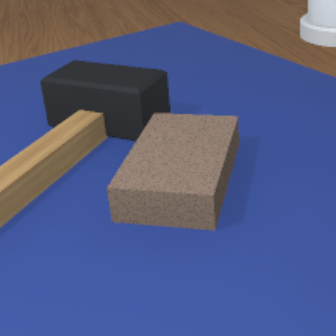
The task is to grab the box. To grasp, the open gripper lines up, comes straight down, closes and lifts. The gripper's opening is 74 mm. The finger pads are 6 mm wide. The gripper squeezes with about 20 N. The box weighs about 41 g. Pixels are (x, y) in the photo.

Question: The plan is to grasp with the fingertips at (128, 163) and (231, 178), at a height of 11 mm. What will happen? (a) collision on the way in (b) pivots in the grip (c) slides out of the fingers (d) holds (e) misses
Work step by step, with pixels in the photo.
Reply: Way in: clear.
The fingers overlap it by 13 mm from their tips.
Width at the pads: 65 mm
Once gripped, the pads press on it about 10° from head-on.
Weight: about 41 g
Center of mass: (180, 164), 7 mm horizontally from the middle of where it's gripped
The pads can hold that.
Answer: d
